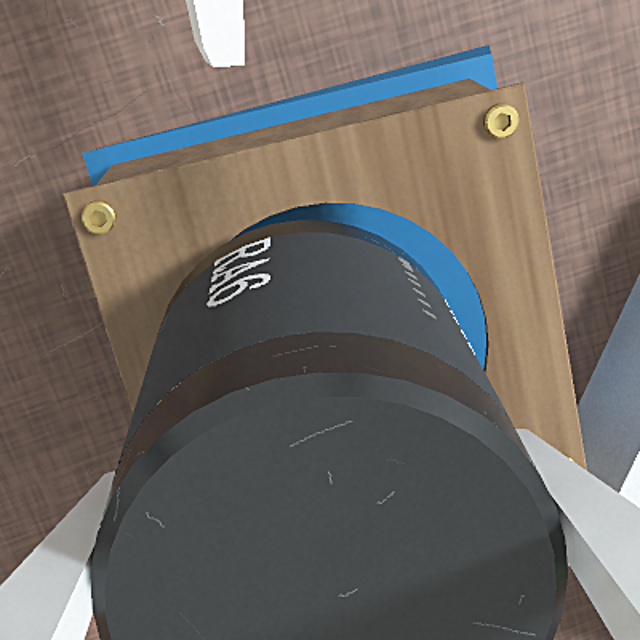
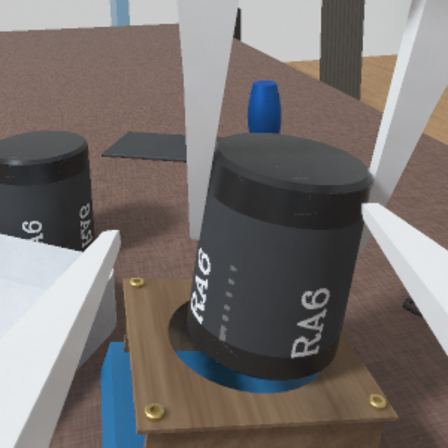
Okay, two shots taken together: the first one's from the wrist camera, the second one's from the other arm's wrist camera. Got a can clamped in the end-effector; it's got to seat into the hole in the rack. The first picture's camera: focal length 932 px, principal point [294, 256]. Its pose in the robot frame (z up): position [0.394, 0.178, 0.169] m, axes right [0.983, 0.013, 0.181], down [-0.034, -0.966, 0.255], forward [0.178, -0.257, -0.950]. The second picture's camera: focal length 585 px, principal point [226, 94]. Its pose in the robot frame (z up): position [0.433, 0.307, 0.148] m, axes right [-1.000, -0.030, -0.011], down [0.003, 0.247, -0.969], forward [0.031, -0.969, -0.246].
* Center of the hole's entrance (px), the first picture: [332, 354]
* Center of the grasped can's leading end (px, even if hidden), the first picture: [307, 362]
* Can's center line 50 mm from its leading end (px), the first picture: [321, 505]
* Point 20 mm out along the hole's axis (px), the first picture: [340, 400]
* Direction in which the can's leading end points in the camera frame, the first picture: [-0.03, -0.29, 0.96]
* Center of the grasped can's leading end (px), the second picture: [261, 331]
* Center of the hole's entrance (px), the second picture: [247, 336]
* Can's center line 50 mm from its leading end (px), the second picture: [282, 210]
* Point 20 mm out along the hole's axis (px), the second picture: [255, 289]
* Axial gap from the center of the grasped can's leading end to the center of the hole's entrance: 2 mm
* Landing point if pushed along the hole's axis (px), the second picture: [260, 337]
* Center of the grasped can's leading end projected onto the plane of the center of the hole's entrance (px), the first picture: [306, 357]
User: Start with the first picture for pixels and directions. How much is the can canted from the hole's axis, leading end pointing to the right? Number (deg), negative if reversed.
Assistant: 0
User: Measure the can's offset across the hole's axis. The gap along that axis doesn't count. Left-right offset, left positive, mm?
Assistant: 5 mm
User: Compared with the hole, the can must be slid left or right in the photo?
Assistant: Right
